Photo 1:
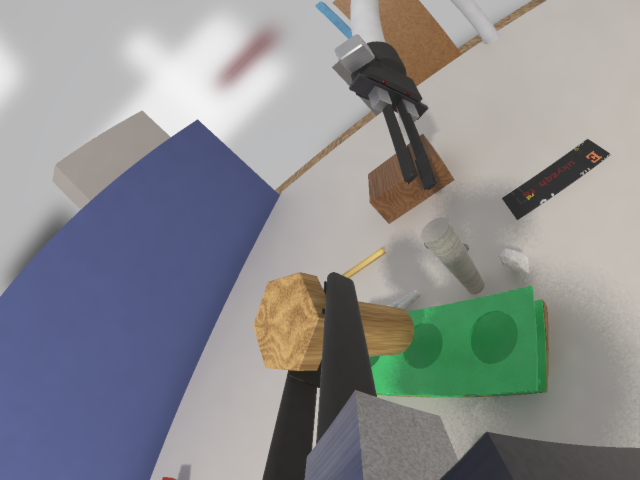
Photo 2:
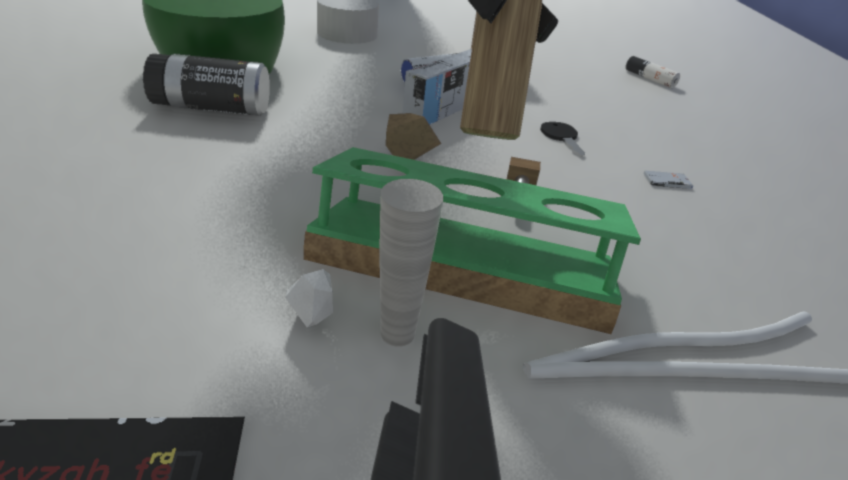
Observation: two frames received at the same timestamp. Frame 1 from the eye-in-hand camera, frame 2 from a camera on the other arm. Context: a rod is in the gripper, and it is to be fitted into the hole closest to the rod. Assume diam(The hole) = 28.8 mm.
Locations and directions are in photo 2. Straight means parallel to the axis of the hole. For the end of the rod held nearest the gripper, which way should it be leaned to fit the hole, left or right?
right
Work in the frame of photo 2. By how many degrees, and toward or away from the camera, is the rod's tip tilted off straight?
12 degrees, toward the camera.
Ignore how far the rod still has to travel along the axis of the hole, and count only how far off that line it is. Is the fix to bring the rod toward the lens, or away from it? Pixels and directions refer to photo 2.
Away from the lens, 4 mm.
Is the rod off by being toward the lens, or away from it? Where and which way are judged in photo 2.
Toward the lens, 4 mm.
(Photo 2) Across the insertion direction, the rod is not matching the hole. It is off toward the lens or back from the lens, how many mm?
Toward the lens, 4 mm.
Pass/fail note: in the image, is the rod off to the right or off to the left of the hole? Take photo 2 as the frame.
Off to the right
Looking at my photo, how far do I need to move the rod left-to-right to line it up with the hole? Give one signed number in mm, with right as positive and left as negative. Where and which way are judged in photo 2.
-2 mm
